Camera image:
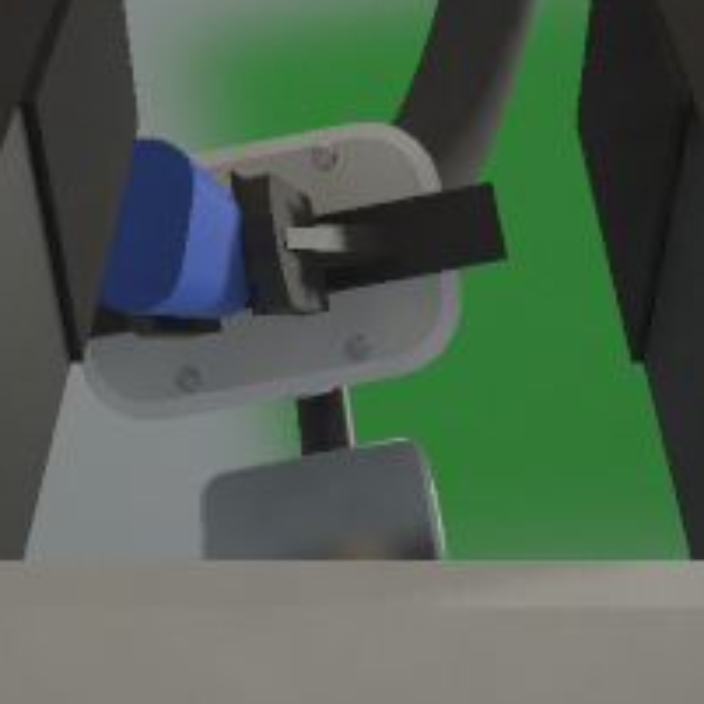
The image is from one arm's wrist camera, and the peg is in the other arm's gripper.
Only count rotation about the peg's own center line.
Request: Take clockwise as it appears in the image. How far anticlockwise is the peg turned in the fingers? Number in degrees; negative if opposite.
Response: -18
